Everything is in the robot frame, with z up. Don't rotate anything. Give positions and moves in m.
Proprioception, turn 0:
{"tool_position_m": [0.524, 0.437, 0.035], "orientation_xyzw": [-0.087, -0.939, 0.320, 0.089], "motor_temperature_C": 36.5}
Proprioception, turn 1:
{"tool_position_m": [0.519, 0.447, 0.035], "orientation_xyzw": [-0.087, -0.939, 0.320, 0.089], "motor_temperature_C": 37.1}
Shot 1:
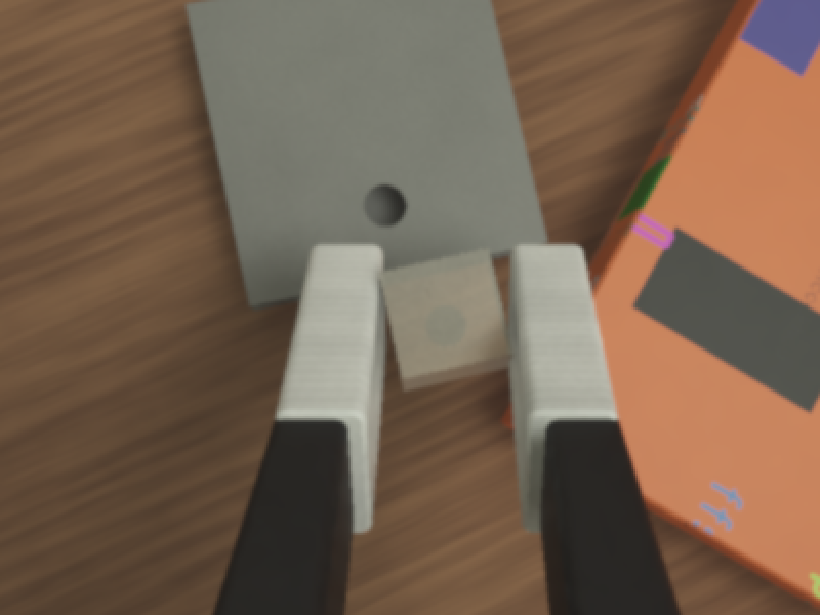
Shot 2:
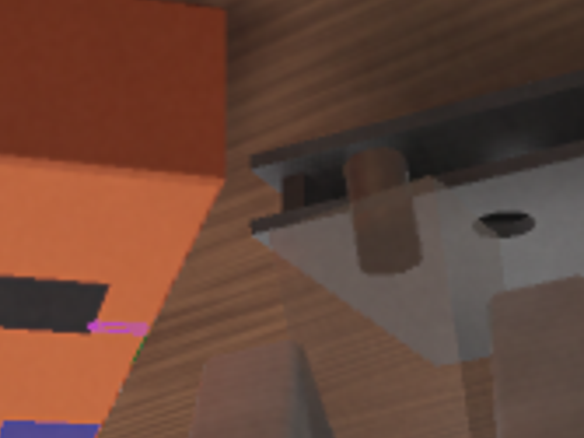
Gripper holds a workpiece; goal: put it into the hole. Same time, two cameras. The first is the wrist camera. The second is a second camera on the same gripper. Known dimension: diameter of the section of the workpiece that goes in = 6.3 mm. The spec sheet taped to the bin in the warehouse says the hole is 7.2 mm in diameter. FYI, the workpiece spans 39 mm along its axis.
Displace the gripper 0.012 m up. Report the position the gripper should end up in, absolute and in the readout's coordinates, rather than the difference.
[0.519, 0.447, 0.047]
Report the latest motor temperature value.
37.1 C
